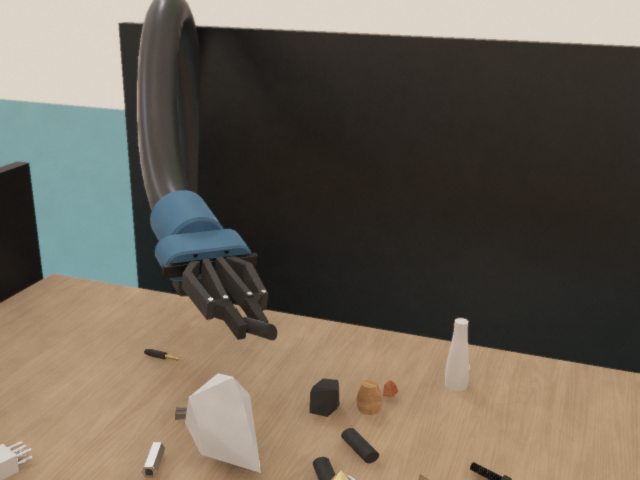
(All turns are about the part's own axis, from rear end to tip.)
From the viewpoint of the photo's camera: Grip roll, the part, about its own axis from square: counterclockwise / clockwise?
Counterclockwise
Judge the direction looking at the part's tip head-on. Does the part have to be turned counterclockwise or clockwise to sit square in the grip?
Clockwise
